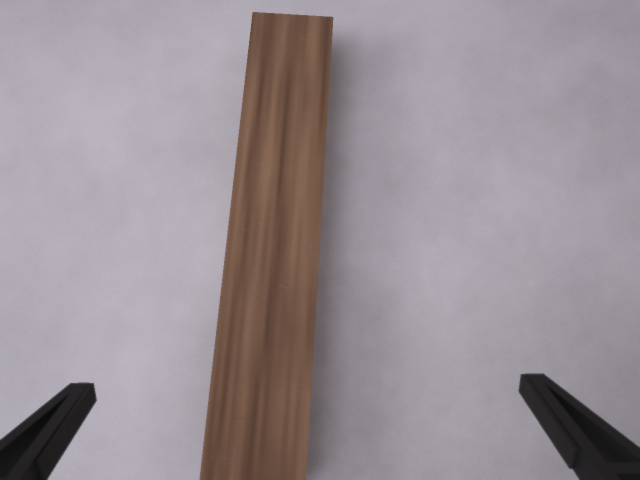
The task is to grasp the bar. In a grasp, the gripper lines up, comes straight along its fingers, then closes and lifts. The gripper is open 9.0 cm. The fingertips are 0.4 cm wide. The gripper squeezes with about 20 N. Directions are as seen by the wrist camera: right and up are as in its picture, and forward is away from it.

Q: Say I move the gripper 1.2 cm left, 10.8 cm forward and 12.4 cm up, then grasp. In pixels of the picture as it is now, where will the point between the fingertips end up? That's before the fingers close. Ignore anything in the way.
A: (286, 20)

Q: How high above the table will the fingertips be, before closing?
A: 3.5 cm

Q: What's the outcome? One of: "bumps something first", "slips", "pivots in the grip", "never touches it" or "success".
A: never touches it

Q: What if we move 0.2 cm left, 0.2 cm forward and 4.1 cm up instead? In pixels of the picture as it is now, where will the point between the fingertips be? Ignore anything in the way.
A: (301, 196)

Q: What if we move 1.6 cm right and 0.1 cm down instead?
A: (385, 394)
